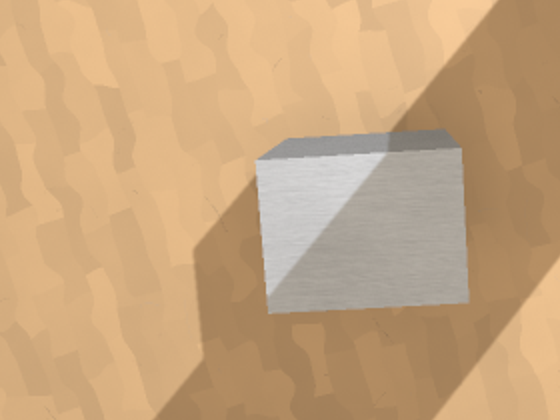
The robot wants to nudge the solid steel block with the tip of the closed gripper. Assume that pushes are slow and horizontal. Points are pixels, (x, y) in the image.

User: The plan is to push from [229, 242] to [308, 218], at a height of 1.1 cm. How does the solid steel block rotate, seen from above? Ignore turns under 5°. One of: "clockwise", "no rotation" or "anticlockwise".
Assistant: no rotation
